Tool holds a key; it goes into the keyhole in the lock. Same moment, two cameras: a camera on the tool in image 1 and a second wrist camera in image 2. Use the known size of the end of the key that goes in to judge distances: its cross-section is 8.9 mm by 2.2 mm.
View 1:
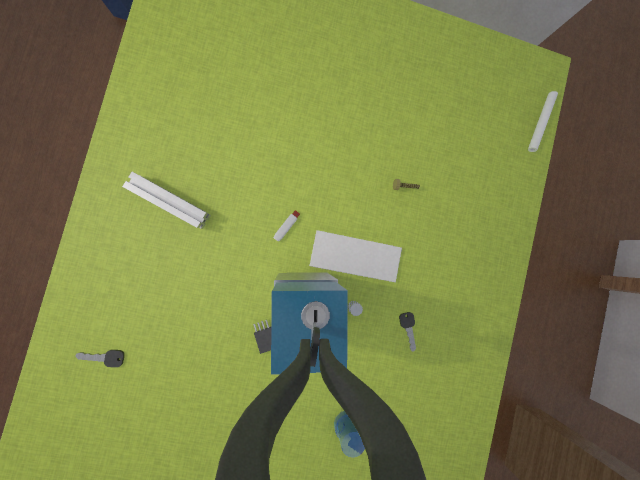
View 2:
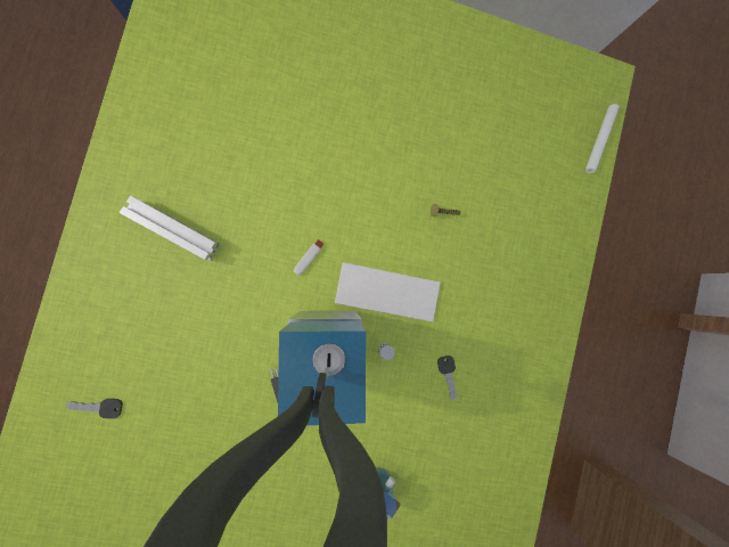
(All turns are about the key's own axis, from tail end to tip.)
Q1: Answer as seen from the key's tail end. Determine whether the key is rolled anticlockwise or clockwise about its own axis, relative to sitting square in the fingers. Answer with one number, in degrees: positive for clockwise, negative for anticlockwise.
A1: 8.6
